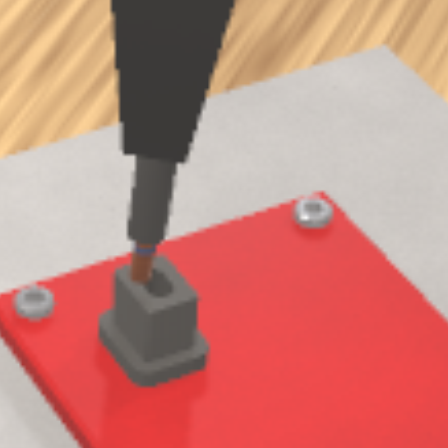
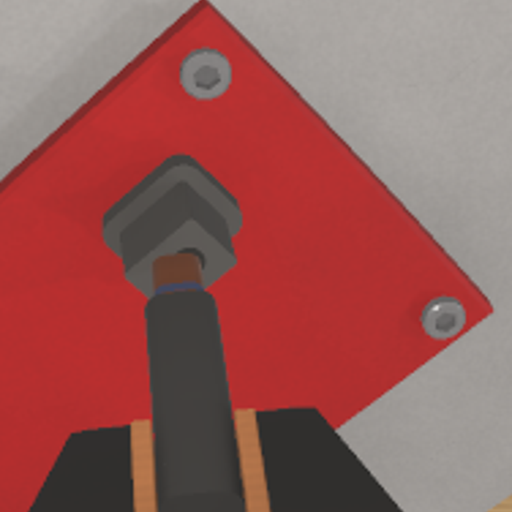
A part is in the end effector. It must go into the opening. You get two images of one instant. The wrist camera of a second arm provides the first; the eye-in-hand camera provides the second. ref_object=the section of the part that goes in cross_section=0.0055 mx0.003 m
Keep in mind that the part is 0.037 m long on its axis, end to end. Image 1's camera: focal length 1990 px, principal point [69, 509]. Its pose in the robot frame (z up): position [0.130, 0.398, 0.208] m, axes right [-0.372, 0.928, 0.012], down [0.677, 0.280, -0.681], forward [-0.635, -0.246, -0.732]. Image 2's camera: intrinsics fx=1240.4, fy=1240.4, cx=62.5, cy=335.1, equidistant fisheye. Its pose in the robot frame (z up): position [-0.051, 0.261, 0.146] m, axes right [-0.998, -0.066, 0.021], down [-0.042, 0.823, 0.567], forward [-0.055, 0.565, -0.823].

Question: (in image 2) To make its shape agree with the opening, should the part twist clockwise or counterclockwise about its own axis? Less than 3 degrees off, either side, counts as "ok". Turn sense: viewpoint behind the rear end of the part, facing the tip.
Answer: Counterclockwise
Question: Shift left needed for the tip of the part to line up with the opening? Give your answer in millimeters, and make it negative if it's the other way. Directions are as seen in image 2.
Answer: -0.5
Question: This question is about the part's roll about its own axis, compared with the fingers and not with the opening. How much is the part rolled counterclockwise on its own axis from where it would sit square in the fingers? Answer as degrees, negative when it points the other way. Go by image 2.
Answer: 0
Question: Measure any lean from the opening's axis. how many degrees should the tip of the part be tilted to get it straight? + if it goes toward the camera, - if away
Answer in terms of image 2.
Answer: -4°
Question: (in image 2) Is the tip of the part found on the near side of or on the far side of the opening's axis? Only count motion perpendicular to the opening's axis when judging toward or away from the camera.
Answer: Near side
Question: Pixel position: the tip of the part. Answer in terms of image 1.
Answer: [141, 271]
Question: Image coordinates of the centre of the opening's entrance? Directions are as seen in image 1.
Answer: [156, 283]
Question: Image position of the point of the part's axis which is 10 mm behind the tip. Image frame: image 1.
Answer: [149, 216]
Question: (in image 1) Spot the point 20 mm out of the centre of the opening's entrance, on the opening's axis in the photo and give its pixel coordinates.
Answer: [162, 168]
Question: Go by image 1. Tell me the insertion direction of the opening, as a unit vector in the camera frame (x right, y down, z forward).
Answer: [-0.01, 0.68, 0.73]
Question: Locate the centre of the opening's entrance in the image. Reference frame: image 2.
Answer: [180, 268]
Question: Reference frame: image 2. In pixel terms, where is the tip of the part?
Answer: [175, 264]
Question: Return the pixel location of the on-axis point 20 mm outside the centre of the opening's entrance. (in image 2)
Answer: [200, 373]
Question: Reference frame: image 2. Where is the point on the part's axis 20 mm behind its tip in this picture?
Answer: [189, 384]
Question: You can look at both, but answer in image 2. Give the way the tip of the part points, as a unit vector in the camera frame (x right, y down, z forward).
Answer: [0.01, -0.63, 0.78]
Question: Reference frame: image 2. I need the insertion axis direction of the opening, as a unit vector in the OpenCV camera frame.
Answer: [-0.02, -0.57, 0.82]
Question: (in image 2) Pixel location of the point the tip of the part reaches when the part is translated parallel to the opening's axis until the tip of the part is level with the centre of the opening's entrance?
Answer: [173, 253]
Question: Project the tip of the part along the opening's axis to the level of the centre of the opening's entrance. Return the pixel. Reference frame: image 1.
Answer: [140, 284]
